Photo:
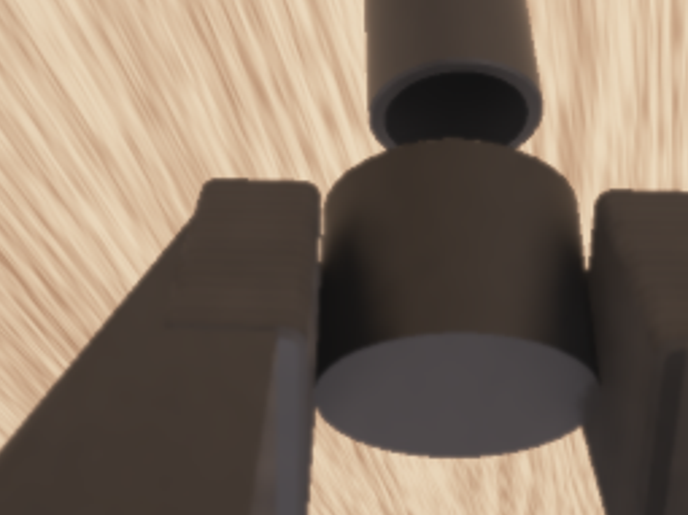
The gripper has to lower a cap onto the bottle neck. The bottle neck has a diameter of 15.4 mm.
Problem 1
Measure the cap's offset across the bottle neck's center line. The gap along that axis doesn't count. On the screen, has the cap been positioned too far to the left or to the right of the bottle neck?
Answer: It has been positioned too far to the left.
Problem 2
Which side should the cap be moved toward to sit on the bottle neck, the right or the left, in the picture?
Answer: right
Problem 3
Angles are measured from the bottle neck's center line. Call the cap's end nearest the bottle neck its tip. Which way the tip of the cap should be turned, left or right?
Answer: It should be turned to the left.
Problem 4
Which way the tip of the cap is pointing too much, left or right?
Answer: It points too much to the right.
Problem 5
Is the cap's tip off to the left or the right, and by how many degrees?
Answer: The right, 3°
